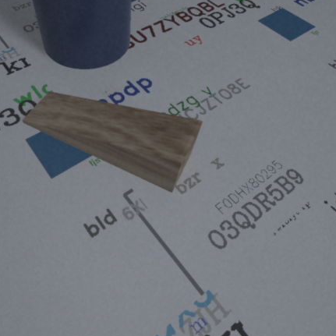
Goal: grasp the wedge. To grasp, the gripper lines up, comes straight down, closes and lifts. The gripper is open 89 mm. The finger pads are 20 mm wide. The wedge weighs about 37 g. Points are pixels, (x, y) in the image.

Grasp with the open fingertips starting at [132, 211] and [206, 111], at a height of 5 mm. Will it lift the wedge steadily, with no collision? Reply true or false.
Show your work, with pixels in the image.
Way in: clear.
The fingers overlap it by 28 mm from their tips.
Width at the pads: 33 mm
Once gripped, the pads press on it about 5° from head-on.
Weight: about 37 g
Center of mass: [125, 136], 33 mm horizontally from the middle of where it's gripped
The pads can hold that.
Answer: true
